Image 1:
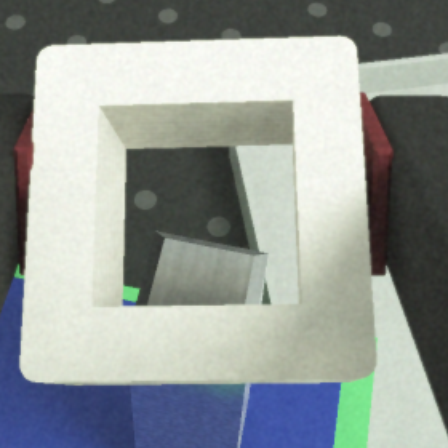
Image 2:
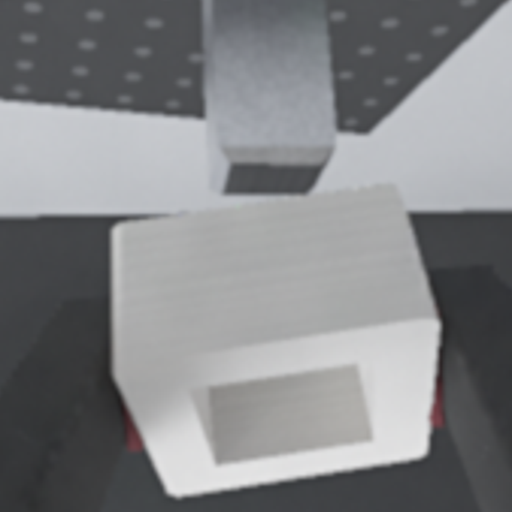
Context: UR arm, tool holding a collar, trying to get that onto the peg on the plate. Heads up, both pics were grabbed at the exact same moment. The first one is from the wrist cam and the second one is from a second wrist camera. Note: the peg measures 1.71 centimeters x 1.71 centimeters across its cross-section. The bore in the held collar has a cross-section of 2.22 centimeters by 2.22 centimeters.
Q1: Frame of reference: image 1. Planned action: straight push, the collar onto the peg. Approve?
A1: Not yet. Tilt the collar's rear end 4.7° right and 21.4° to the far side, pivoting on its leading end. Roll it 11.6° clockwise, as seen from its rear end. Then slide it straight on.
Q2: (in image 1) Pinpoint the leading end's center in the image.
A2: (209,231)
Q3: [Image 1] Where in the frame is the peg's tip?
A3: (199,288)
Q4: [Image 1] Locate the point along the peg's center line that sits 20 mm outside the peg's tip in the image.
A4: (202,213)
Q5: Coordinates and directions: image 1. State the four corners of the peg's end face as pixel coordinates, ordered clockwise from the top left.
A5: (164,238), (254,255), (237,341), (142,322)
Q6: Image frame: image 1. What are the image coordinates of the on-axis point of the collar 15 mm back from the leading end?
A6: (200,210)
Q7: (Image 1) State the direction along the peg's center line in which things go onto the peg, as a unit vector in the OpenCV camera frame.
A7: [-0.02, 0.67, 0.74]
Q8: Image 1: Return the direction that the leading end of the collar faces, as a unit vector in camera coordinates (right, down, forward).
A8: [0.07, 0.36, 0.93]
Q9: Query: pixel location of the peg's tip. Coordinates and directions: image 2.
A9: (269,180)
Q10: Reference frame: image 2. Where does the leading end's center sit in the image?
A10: (269,284)
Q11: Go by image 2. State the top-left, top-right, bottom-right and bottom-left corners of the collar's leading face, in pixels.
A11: (110,223), (399,179), (394,333), (164,369)
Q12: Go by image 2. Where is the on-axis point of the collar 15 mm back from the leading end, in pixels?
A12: (282,375)
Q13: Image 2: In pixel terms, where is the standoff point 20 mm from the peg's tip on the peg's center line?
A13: (277,310)
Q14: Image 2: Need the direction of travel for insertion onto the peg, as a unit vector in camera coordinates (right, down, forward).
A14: [-0.06, -0.95, 0.32]
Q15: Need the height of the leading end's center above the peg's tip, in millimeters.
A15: 16.2 mm
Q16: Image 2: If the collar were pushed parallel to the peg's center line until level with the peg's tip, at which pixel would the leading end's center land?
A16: (263,180)
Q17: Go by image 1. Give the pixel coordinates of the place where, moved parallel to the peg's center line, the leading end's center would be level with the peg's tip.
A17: (206,289)
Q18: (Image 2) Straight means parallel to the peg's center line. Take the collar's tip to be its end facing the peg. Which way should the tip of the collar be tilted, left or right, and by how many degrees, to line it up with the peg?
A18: Right, 4.5 degrees
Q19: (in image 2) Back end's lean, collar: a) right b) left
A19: a
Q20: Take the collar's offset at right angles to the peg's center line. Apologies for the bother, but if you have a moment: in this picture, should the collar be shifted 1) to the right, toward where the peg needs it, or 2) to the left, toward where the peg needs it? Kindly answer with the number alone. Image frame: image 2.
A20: 1
